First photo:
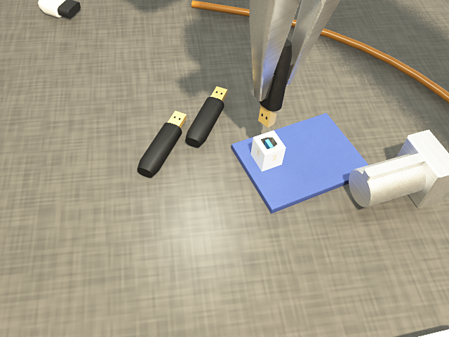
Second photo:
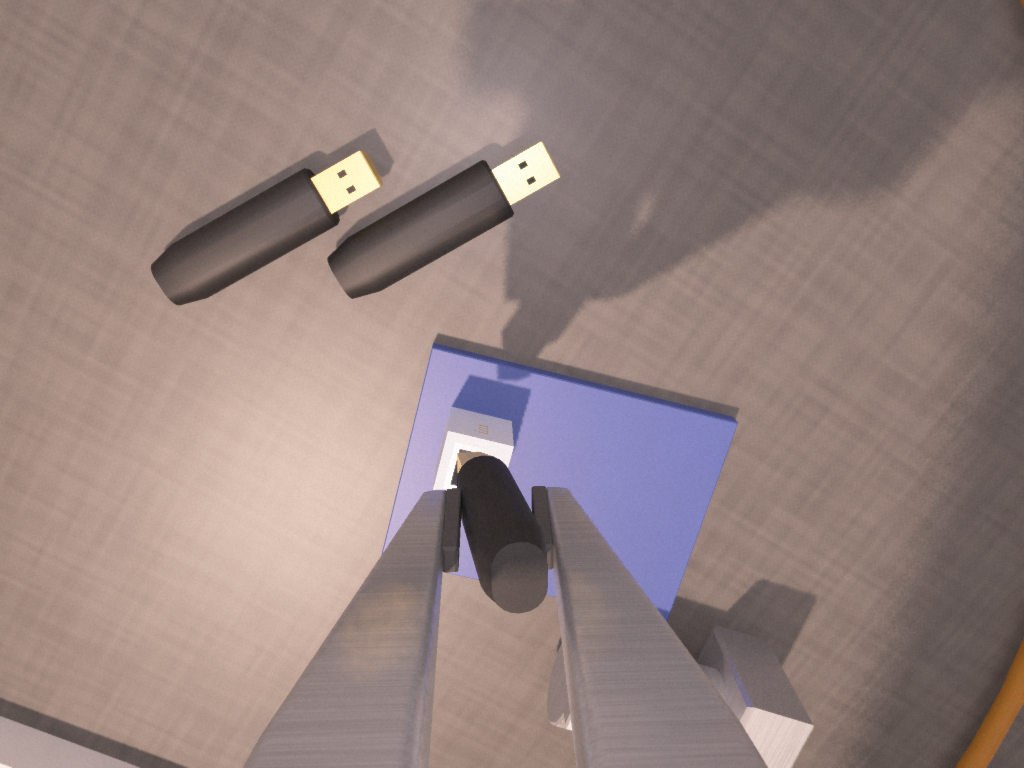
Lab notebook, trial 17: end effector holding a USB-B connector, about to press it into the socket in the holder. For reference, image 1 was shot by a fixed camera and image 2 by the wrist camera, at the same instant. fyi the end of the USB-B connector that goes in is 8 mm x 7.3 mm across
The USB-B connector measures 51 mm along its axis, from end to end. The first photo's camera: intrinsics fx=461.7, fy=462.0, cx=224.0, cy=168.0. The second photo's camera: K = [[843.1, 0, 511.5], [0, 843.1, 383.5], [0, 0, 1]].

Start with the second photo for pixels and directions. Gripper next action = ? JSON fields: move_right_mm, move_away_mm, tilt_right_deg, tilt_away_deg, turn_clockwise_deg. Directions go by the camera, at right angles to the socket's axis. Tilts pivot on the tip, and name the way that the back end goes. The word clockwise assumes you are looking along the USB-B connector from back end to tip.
{"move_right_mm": -0.8, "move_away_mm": 5.2, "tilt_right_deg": -7, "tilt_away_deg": 6, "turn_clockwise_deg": 16}
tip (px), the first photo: (267, 122)
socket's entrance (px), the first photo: (269, 142)
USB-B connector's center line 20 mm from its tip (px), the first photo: (272, 93)
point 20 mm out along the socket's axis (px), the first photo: (273, 119)
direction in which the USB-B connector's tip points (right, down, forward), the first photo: [-0.08, 0.73, 0.68]
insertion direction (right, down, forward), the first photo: [-0.05, 0.61, 0.79]
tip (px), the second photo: (476, 471)
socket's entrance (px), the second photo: (472, 470)
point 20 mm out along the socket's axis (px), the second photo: (470, 511)
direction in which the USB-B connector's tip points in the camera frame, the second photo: [-0.16, -0.18, 0.97]
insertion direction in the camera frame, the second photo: [-0.03, -0.29, 0.96]
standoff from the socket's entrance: 12.6 mm
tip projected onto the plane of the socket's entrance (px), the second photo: (477, 447)
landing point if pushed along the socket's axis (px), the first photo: (264, 136)
